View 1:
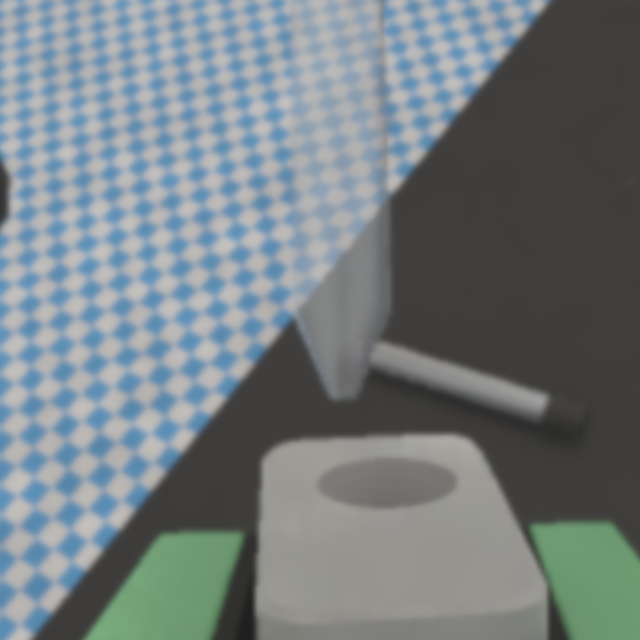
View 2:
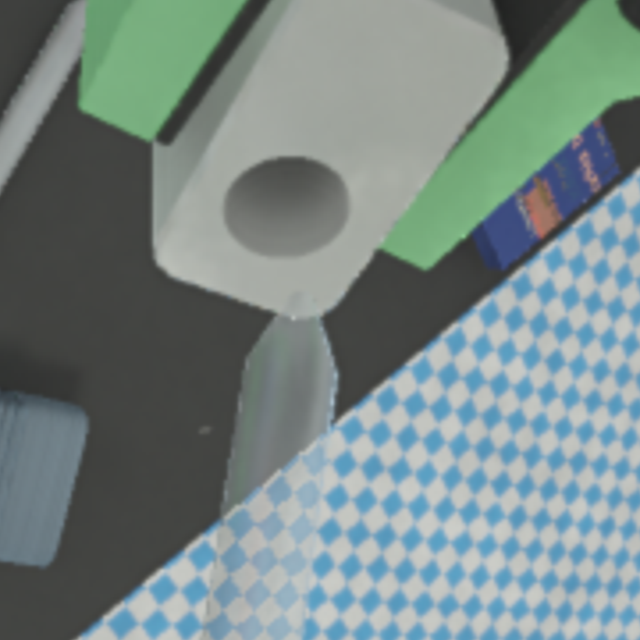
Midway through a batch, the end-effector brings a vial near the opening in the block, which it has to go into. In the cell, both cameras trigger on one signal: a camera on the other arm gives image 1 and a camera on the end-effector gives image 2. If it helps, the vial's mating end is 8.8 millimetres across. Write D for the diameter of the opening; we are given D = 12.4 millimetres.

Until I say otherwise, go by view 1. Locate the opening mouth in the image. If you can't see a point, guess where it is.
[387, 481]
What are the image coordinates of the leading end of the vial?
[343, 398]
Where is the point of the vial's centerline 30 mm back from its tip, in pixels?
[338, 80]
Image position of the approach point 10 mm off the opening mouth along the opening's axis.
[386, 371]
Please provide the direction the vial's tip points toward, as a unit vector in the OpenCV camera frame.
[0.03, 0.99, -0.15]
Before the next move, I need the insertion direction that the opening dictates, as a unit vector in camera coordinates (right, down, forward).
[0.01, 0.97, 0.23]
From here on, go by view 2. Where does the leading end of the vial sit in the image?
[302, 296]
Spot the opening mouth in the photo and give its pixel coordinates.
[286, 209]
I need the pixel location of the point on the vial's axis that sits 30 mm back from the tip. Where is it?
[258, 593]
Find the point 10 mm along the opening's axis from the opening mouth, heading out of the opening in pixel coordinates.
[294, 278]
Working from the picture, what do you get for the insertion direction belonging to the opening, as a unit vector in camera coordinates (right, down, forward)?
[-0.06, -0.77, 0.64]
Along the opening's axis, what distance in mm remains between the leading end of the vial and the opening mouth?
6.4 mm
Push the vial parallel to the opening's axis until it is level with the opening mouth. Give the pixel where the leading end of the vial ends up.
[296, 252]
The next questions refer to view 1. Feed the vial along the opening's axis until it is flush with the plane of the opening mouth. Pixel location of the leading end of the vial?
[345, 466]
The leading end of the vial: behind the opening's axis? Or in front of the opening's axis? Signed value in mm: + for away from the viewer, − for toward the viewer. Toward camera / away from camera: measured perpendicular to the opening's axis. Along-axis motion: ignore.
4.2
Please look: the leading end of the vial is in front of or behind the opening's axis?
Behind
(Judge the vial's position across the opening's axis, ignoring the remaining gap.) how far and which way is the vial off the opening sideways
3.8 mm left
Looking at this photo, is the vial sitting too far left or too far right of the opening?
It's sitting too far left.
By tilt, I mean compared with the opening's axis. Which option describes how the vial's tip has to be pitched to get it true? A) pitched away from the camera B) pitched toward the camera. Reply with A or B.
A
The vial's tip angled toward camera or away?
toward
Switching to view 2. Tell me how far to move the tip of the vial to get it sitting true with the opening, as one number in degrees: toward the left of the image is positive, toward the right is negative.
13°
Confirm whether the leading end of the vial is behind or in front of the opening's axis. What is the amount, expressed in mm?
Behind, 5.6 mm
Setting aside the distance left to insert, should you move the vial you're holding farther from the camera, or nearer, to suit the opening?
Nearer
